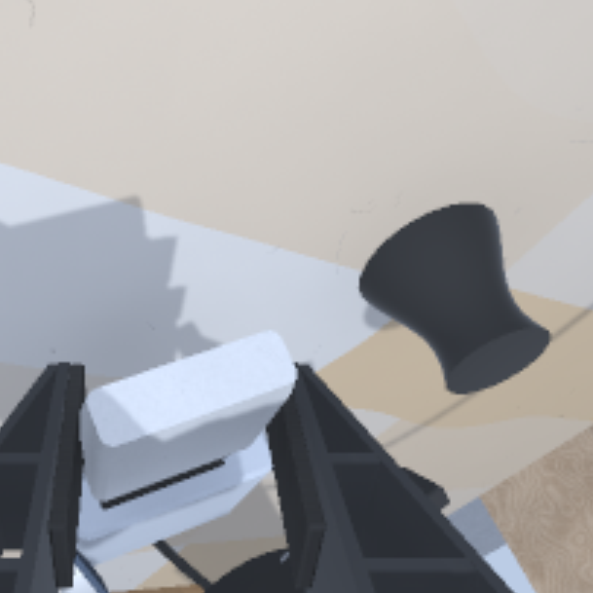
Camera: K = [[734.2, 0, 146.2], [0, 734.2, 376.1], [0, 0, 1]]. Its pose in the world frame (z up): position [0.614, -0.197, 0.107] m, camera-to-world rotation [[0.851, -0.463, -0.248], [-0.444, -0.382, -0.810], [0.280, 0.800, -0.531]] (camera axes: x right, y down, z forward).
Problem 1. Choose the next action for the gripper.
It's lined up and straight, so slide it straight in.

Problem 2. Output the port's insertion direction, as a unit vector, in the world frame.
[-0.46, -0.86, -0.23]

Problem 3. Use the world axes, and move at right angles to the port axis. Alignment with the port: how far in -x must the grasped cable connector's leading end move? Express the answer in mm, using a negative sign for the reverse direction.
0.0

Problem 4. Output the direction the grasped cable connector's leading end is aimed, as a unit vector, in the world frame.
[-0.46, -0.86, -0.23]

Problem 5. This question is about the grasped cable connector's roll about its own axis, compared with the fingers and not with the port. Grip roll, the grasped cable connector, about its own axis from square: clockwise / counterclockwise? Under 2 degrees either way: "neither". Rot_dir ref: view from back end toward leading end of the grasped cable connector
counterclockwise

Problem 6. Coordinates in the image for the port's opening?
[159, 472]

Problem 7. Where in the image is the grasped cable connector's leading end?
[163, 464]

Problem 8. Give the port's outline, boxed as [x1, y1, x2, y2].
[91, 436, 225, 511]

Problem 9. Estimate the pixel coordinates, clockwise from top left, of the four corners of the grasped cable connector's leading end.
[93, 473], [219, 427], [231, 455], [104, 502]

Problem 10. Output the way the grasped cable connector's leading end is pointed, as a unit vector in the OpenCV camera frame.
[-0.08, 0.36, 0.93]

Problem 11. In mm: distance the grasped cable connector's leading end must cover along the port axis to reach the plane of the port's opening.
Hard to tell from nearly end-on: probably 0 to 11 mm. A side view would help.

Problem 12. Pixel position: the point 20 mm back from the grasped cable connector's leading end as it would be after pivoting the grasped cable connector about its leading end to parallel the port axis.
[175, 434]

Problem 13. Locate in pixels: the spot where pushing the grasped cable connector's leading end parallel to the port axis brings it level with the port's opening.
[159, 473]

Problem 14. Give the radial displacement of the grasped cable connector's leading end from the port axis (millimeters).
0.1

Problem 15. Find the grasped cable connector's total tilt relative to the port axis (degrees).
0
